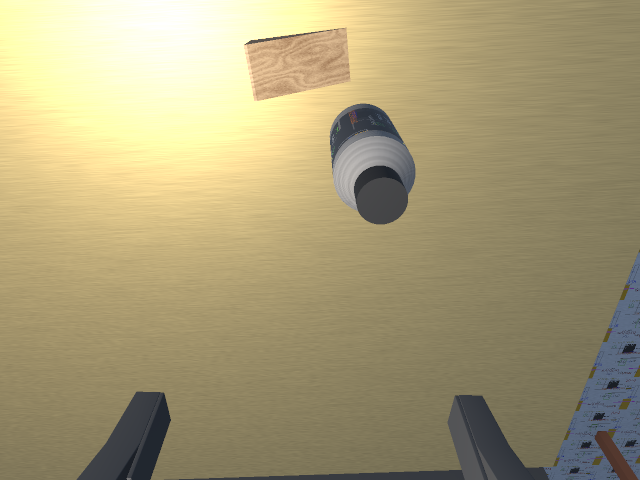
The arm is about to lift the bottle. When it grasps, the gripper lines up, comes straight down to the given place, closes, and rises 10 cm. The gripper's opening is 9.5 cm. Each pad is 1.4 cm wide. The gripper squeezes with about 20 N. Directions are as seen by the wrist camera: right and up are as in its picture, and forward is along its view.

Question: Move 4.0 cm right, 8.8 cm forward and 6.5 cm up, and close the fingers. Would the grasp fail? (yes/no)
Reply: yes

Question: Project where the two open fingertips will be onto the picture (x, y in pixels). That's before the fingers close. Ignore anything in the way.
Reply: (301, 222) and (474, 225)
